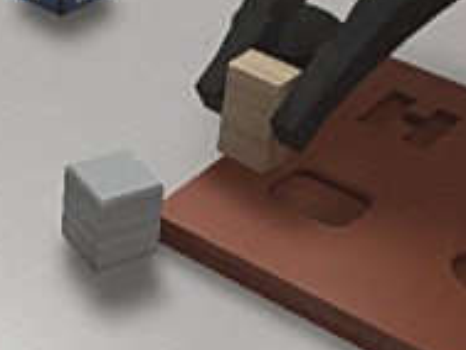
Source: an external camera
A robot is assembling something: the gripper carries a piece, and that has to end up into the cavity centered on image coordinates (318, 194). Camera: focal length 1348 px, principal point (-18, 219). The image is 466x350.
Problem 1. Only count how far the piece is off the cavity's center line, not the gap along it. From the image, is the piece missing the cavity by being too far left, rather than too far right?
Yes
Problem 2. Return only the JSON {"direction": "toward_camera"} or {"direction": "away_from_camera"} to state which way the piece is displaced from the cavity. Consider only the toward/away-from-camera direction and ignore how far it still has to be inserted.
{"direction": "away_from_camera"}
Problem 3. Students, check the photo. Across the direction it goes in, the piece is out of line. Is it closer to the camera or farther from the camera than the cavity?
Farther
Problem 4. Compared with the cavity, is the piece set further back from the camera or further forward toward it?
Further back
